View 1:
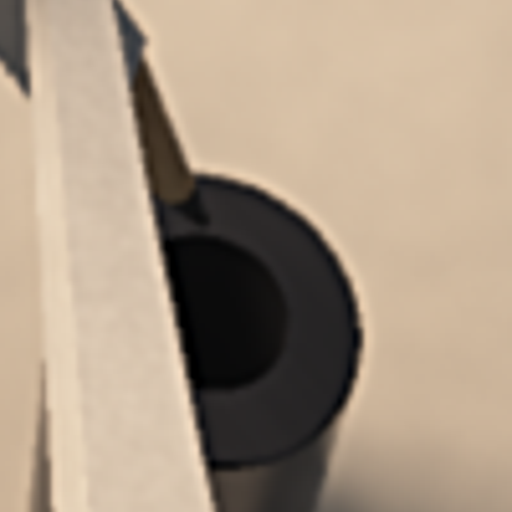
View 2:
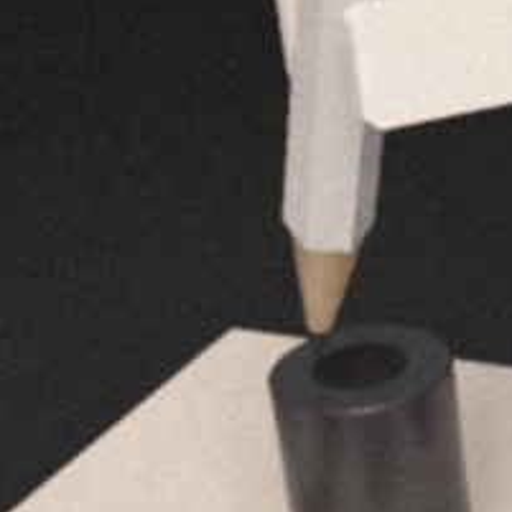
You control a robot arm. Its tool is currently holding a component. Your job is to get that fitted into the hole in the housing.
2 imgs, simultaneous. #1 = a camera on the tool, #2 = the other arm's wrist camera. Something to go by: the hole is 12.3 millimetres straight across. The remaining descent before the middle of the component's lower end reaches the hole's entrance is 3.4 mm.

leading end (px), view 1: [203, 221]
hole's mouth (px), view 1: [206, 310]
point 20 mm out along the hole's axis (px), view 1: [235, 173]
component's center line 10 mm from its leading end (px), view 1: [154, 157]
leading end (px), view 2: [317, 354]
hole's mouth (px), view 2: [359, 365]
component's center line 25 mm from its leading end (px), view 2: [328, 215]
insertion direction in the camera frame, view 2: [0.14, 0.91, 0.38]
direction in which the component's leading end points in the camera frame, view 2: [-0.05, 0.68, 0.73]
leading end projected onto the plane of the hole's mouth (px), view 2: [321, 378]
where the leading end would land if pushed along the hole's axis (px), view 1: [199, 243]
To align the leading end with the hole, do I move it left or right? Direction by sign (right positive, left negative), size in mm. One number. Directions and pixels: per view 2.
5.0
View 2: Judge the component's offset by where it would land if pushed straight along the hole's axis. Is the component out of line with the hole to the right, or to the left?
left
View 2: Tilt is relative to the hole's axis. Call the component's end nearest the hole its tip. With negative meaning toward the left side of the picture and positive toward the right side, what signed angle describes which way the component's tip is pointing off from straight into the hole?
-9°
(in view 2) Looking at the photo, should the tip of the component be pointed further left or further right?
It should be pointed further right.
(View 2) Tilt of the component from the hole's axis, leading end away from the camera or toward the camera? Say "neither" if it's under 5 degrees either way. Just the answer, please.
away
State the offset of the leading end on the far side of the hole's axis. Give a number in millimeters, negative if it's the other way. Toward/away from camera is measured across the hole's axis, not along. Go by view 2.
-1.9
